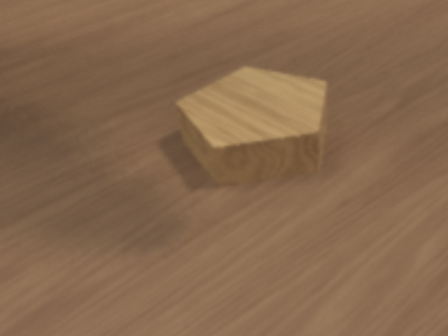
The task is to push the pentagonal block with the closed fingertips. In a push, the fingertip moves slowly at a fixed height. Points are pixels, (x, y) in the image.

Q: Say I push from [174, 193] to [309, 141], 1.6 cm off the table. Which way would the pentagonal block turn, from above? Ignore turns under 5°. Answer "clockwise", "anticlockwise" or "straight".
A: anticlockwise

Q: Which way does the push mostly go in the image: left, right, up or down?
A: right
